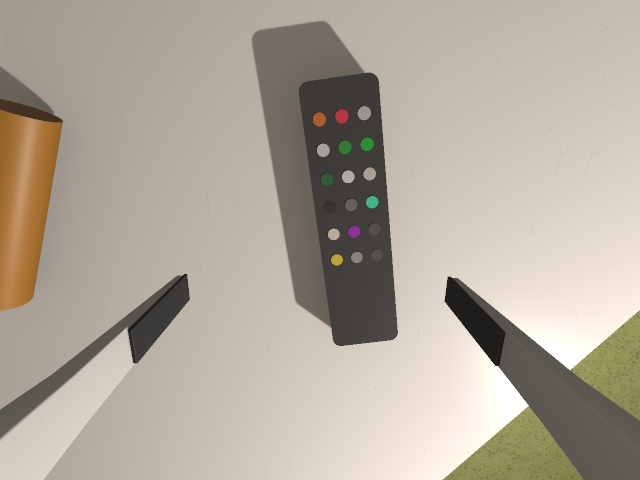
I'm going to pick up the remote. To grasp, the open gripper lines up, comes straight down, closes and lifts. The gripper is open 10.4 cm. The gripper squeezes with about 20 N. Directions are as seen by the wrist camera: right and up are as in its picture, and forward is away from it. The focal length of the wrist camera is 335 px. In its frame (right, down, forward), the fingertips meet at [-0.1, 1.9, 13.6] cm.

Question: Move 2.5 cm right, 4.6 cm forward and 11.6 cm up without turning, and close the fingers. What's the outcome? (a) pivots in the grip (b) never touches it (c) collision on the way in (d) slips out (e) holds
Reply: b

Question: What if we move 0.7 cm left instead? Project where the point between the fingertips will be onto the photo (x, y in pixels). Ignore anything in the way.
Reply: [301, 287]

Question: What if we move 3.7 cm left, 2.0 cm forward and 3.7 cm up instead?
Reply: [238, 201]

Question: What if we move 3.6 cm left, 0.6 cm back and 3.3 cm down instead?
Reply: [224, 374]

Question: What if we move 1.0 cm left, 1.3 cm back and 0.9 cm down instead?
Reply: [290, 316]

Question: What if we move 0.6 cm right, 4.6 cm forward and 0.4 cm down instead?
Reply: [328, 283]

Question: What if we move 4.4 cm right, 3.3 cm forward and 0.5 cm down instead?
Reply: [405, 288]

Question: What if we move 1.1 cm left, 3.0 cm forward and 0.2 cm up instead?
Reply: [295, 275]
